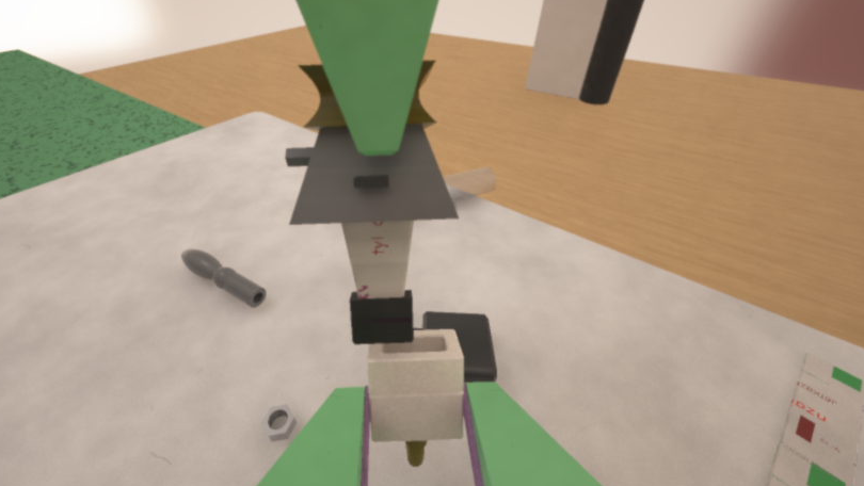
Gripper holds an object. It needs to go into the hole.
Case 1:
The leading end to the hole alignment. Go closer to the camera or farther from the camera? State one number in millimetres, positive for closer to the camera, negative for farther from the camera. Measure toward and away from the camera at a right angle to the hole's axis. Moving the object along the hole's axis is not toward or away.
-4
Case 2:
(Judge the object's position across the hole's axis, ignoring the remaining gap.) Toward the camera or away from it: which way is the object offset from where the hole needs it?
Toward
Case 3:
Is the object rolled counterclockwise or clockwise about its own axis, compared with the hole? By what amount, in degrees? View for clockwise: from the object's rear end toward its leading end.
0°
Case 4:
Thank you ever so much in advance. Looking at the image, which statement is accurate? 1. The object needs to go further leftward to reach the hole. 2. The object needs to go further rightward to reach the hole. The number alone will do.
2
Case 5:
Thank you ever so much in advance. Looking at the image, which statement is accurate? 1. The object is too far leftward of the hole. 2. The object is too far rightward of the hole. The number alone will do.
1
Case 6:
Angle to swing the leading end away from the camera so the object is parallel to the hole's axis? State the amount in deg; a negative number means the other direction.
0
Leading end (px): [383, 338]
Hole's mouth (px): [413, 343]
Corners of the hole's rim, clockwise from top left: [381, 337], [444, 334], [448, 350], [380, 352]
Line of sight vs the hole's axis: 59°
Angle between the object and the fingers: 0°
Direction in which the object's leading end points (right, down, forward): [0.04, 0.98, 0.21]
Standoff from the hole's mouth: 4 mm
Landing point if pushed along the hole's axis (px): [384, 353]
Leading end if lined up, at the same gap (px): [413, 328]
